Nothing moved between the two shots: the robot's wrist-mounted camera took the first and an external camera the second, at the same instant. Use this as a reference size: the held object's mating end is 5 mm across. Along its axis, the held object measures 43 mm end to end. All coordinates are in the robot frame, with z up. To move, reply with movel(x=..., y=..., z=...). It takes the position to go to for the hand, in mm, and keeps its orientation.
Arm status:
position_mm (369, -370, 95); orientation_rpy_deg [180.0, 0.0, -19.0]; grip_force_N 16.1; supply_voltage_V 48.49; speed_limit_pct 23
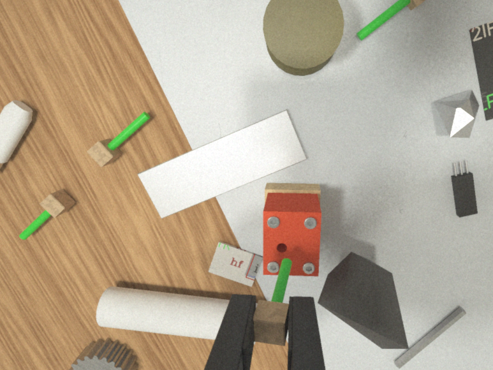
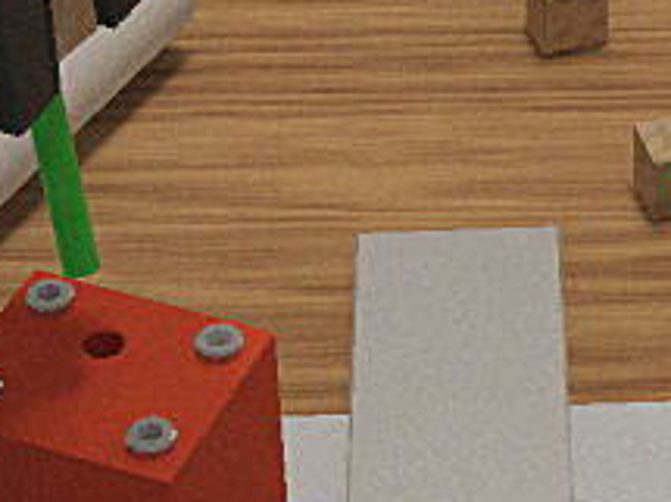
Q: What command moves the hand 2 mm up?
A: movel(x=369, y=-370, z=97)

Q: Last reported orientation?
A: [180.0, 0.0, -19.0]

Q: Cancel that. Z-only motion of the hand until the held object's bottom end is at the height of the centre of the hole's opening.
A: movel(x=369, y=-370, z=80)
